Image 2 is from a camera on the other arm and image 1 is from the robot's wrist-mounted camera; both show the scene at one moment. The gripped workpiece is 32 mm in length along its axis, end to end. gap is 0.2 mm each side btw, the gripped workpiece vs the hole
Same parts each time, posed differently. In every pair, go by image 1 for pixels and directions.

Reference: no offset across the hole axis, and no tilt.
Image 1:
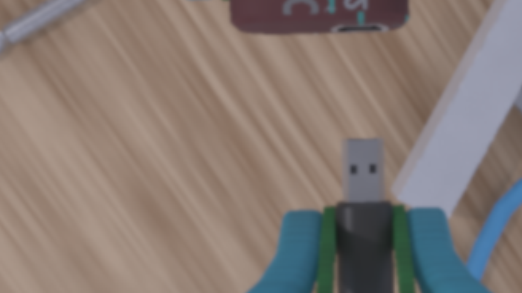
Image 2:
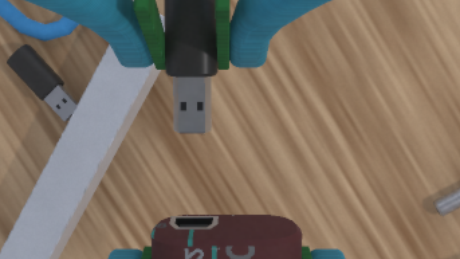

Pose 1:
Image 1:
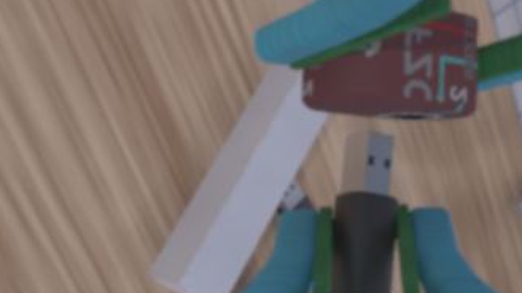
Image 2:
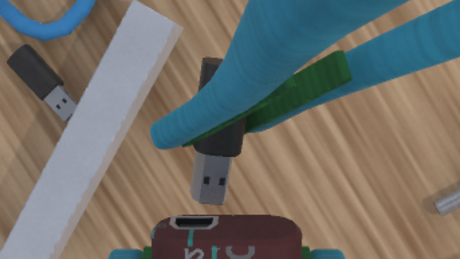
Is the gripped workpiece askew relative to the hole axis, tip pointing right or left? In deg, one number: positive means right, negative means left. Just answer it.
3.7

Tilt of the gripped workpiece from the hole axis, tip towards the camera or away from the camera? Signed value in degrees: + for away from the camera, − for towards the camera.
8.4

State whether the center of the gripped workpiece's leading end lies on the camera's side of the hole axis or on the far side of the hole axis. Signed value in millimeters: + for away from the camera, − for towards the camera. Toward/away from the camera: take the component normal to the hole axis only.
4
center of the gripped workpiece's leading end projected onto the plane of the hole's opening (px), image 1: [372, 118]

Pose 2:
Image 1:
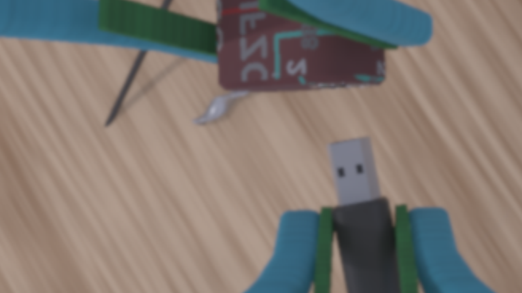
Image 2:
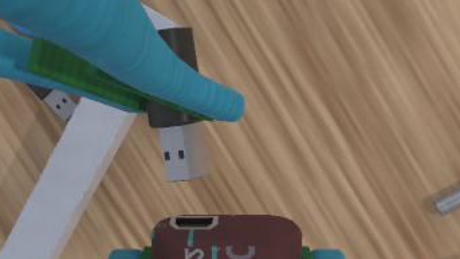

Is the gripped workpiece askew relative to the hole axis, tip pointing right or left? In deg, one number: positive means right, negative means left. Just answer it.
-9.7

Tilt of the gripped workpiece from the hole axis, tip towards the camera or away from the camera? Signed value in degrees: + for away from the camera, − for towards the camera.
0.3

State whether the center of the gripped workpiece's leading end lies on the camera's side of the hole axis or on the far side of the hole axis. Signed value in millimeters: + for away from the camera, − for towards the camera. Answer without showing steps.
-1
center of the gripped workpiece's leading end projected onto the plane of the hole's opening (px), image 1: [345, 85]
